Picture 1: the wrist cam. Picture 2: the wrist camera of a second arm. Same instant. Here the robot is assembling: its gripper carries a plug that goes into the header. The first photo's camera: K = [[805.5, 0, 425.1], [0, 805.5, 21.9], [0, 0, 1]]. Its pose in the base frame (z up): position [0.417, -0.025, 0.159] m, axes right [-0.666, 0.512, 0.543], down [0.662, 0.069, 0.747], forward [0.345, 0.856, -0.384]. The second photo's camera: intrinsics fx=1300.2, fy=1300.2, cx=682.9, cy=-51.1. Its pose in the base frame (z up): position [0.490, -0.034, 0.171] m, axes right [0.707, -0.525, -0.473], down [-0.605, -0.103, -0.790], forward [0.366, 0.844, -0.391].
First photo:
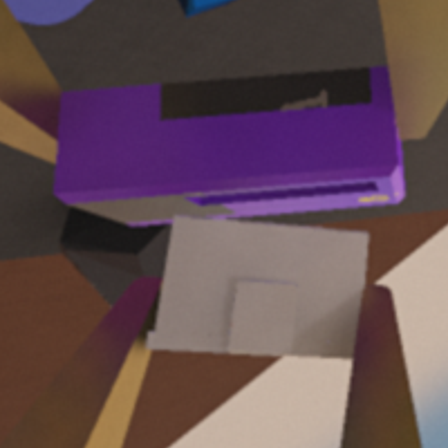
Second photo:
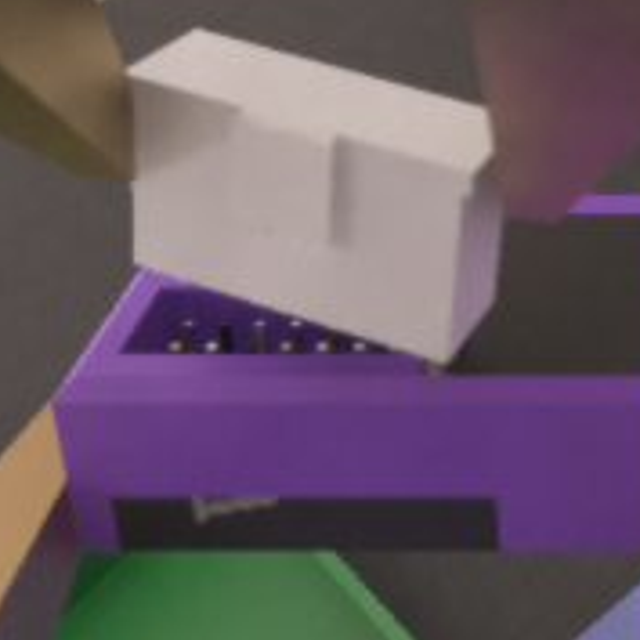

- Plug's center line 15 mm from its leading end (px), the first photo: [257, 337]
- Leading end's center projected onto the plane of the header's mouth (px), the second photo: [320, 336]
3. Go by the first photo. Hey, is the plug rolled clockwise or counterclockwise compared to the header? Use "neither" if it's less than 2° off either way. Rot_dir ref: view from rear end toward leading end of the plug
Clockwise
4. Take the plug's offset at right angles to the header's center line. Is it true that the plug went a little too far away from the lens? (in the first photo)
No
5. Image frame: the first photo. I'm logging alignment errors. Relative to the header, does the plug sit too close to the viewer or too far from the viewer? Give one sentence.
It sits too close to the viewer.
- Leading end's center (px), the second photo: [314, 285]
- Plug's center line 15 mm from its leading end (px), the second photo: [323, 119]
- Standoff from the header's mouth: 4.8 mm
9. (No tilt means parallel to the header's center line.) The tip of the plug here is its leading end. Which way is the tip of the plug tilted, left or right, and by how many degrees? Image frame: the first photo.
Right, 8.0 degrees
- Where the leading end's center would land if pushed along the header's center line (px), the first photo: [270, 192]
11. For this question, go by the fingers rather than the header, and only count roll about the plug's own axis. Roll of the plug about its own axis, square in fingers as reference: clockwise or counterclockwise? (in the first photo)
Clockwise
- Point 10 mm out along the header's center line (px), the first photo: [286, 263]
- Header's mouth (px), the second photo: [307, 319]
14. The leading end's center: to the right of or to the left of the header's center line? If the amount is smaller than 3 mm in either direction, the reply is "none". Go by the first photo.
none
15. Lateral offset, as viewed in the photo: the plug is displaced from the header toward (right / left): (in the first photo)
Left
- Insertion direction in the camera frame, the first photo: [-0.08, -0.93, 0.35]
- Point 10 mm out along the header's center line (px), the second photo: [294, 213]
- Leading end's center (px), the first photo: [271, 226]
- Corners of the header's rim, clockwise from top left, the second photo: [160, 287], [482, 287], [465, 354], [117, 354]
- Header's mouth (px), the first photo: [284, 194]
